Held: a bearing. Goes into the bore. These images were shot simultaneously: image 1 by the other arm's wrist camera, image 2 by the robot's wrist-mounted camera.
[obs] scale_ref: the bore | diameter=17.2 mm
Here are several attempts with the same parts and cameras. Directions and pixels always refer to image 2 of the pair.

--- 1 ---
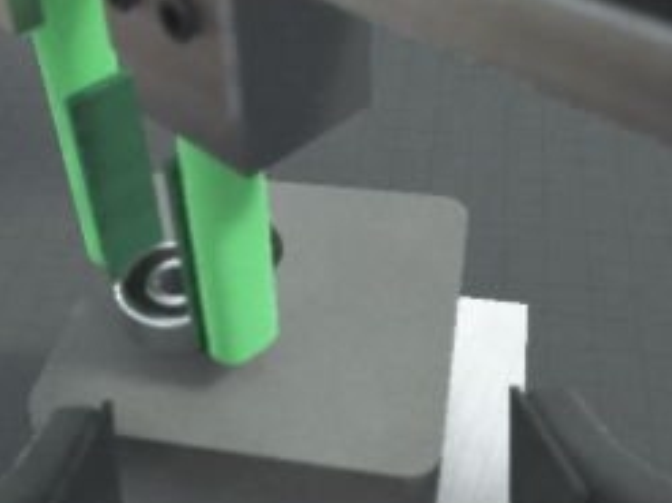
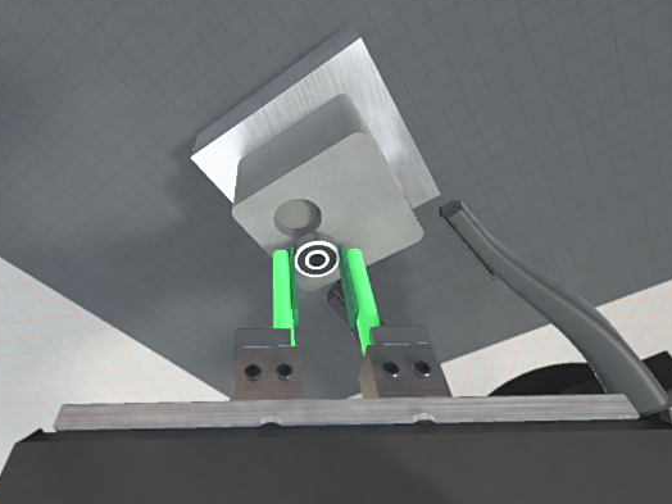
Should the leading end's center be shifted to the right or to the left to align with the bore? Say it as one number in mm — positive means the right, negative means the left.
-5.0

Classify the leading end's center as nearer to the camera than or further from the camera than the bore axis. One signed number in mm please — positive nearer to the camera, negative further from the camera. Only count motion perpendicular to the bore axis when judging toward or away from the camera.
-14.3

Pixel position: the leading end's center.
[315, 250]

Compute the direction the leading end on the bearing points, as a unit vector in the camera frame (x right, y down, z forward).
[-0.02, -0.61, 0.79]

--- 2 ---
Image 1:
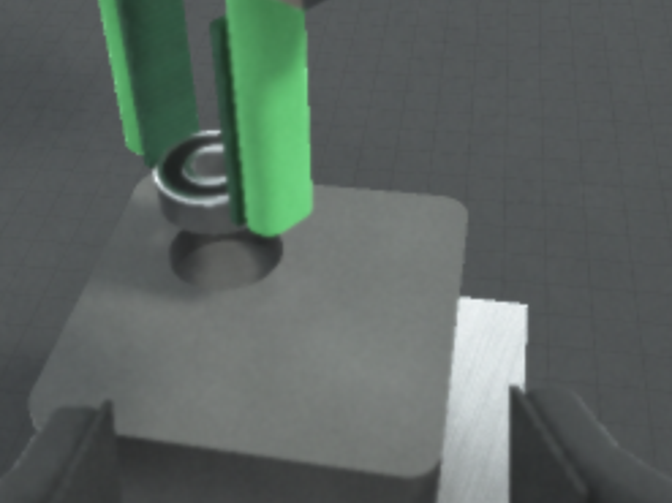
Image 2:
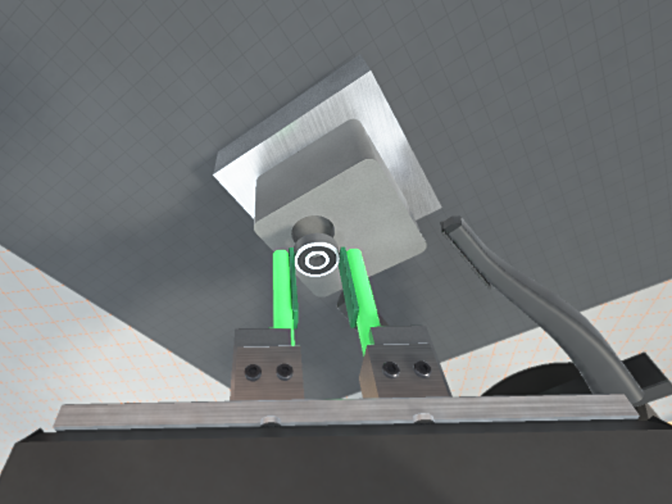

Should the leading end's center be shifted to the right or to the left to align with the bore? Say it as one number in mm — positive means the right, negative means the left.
0.0

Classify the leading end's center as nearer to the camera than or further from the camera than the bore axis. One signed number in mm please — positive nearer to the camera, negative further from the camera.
0.0

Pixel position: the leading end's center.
[315, 250]

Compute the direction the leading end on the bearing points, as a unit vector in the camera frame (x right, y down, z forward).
[-0.02, -0.65, 0.76]
